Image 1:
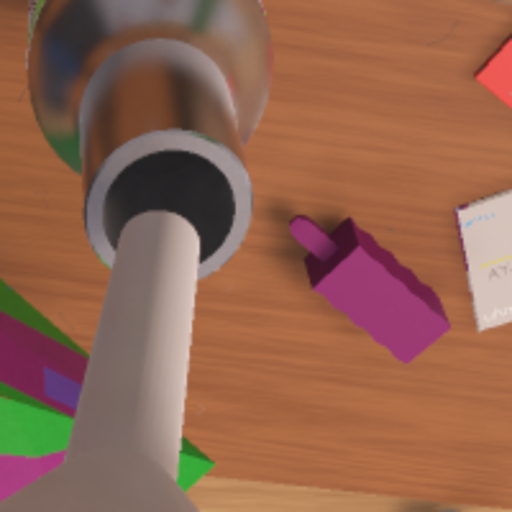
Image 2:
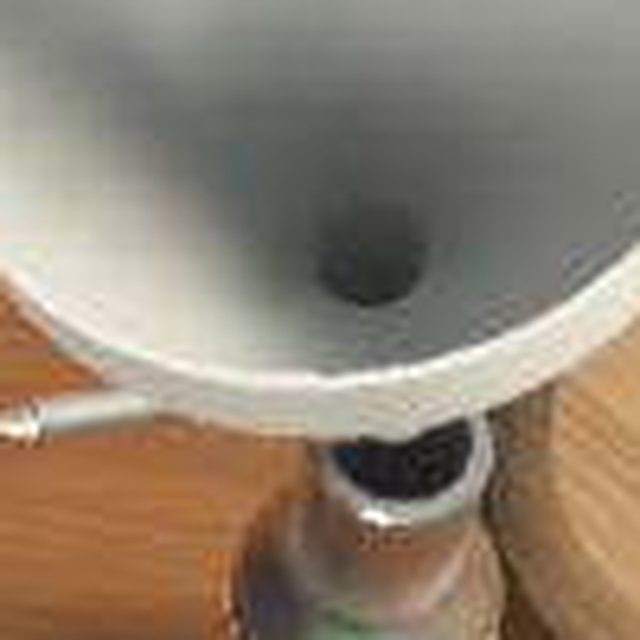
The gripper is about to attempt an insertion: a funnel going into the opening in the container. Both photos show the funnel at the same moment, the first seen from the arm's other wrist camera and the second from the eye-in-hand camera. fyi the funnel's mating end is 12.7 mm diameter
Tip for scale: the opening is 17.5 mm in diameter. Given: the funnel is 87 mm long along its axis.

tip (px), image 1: [159, 244]
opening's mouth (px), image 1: [168, 213]
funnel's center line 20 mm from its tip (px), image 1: [140, 354]
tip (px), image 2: [392, 398]
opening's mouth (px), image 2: [399, 437]
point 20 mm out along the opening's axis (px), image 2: [419, 349]
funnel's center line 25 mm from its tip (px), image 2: [379, 315]
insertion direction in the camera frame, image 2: [-0.04, 0.47, 0.88]
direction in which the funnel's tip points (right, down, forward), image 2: [0.13, 0.31, 0.94]
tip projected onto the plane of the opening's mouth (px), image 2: [385, 434]
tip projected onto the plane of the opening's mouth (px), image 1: [155, 211]
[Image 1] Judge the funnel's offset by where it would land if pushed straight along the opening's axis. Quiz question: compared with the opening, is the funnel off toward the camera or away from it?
Toward it
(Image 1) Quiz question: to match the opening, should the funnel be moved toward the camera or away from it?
Away from it
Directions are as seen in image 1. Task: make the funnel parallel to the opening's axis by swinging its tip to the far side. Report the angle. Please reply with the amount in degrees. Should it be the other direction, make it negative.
8
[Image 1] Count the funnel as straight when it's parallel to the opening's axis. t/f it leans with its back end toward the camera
false
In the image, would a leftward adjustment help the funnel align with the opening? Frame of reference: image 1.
No
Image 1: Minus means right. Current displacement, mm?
1.6 mm
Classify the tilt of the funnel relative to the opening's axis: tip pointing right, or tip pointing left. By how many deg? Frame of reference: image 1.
11° right
